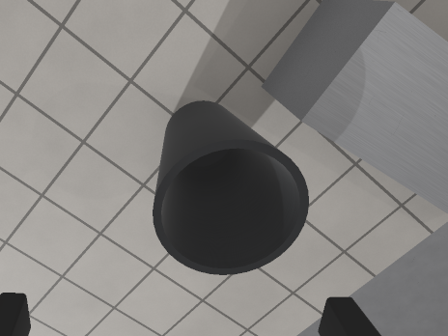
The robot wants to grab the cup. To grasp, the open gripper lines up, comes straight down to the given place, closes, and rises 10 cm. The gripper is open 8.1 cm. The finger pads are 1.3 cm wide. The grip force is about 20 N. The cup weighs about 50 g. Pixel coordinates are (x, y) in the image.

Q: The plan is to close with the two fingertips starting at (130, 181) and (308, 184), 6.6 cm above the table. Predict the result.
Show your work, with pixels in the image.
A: Way in: clear.
The fingers overlap it by 2.7 cm from their tips.
Width at the pads: 6.0 cm
Once gripped, the pads press on it about 5° from head-on.
Weight: about 50 g
Center of mass: (212, 165), 0.1 cm horizontally from the middle of where it's gripped
The pads can hold that.
Answer: It's held firmly, and lifts cleanly.
